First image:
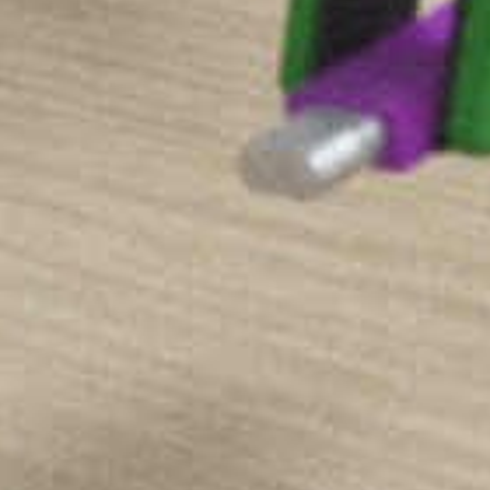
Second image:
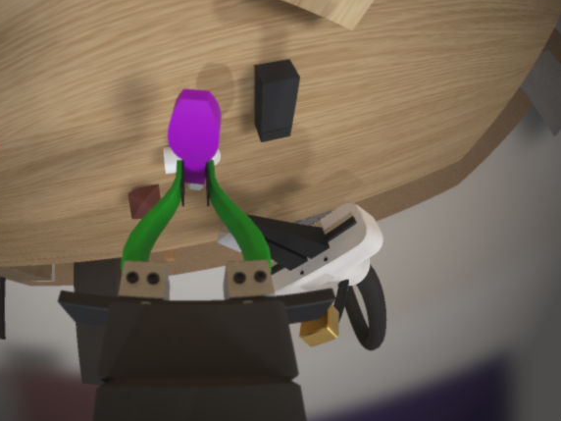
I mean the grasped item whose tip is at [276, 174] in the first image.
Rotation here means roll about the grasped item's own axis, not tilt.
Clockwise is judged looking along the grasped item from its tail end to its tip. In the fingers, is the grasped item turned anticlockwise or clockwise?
Clockwise
